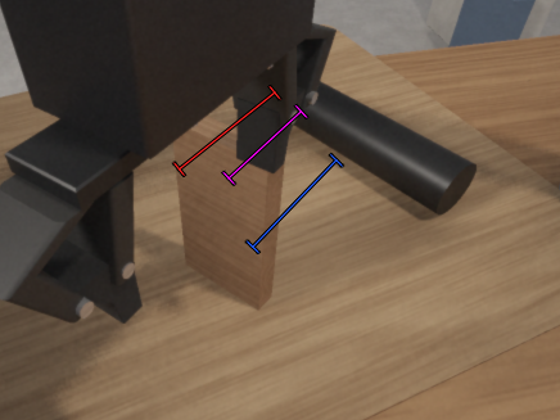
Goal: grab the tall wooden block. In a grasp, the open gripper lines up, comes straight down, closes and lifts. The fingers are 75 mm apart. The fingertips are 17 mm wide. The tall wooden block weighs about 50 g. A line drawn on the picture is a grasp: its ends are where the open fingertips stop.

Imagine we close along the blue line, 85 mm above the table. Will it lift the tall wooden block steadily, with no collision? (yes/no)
no
